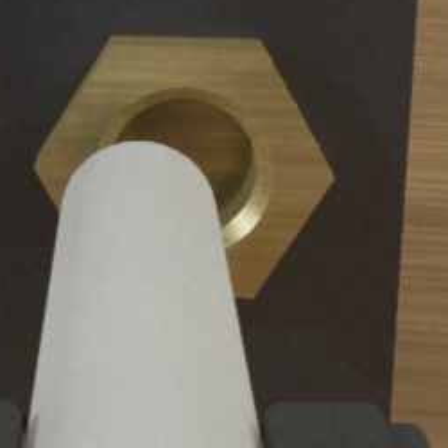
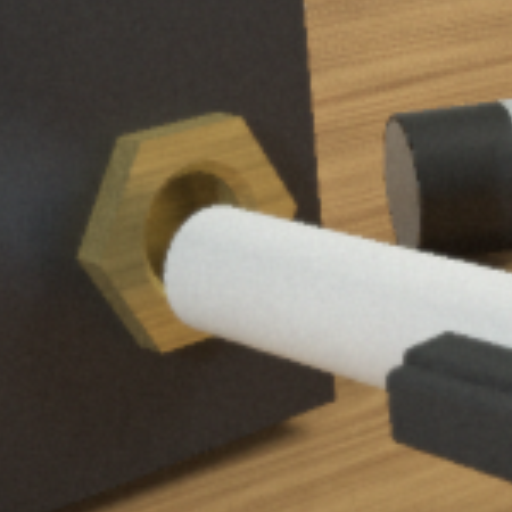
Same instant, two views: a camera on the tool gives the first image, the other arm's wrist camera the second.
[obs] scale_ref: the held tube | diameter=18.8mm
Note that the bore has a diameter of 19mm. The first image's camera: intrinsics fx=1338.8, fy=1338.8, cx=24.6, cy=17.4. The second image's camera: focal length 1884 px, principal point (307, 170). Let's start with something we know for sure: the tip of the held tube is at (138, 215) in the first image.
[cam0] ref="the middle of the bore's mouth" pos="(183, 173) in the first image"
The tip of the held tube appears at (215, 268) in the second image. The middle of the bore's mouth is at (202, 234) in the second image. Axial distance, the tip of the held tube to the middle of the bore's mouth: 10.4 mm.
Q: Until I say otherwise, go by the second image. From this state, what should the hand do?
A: Move the held tube 4.5 mm up in the image and 4.2 mm away from the camera. Then guide it straight in.
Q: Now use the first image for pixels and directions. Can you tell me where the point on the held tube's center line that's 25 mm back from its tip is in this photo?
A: (140, 297)
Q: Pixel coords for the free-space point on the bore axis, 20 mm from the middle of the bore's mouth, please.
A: (190, 227)
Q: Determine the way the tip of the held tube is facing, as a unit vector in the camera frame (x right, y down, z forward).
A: [0.08, -0.19, 0.98]
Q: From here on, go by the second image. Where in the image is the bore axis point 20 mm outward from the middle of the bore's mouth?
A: (285, 255)
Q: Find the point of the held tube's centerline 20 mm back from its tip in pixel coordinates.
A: (303, 293)
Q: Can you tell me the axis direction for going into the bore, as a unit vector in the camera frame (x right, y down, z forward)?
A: [-0.65, -0.13, 0.75]
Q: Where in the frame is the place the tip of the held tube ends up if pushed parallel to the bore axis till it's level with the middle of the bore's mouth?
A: (173, 256)
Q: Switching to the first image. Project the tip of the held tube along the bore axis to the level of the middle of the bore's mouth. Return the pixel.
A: (137, 188)
